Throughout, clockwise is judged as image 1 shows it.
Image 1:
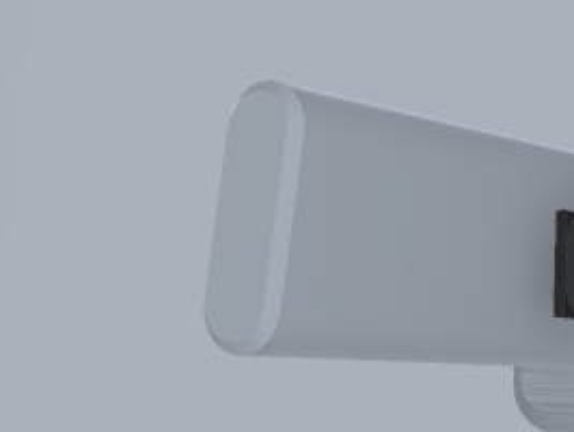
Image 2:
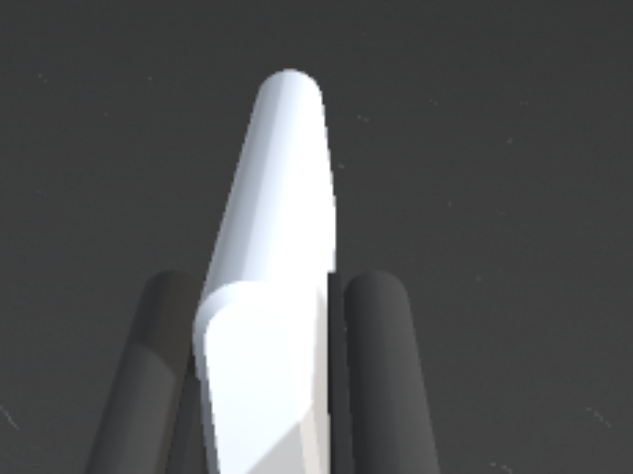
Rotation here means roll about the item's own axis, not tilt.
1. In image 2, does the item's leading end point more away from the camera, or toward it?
Away
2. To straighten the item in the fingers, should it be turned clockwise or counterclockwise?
Counterclockwise
